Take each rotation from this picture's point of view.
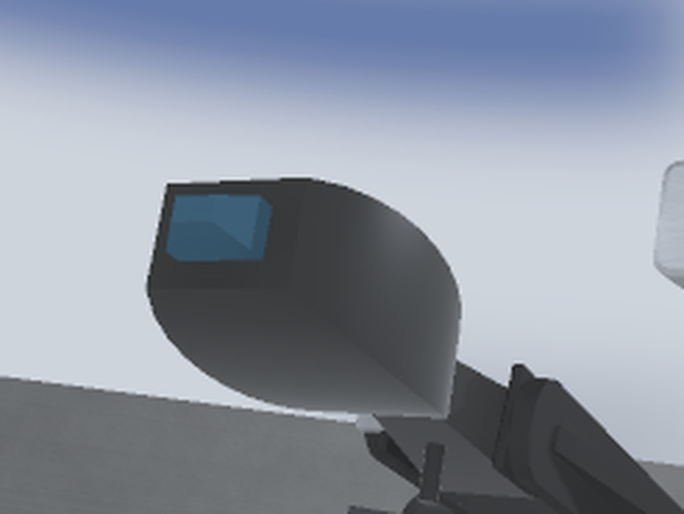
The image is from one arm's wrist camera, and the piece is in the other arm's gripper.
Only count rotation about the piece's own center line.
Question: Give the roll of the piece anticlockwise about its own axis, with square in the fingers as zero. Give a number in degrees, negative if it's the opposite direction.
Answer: 5

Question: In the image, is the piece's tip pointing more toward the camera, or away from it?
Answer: toward

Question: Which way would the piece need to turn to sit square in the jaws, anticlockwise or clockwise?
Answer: clockwise
